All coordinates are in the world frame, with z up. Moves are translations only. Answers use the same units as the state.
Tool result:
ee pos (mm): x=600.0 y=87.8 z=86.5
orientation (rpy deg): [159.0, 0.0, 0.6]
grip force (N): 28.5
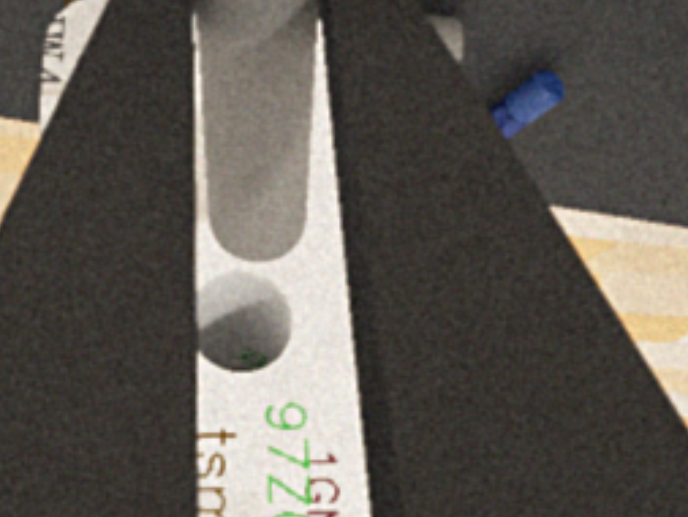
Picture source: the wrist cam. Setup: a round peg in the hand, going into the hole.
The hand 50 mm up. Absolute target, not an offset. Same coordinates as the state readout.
x=600.0 y=87.8 z=136.5
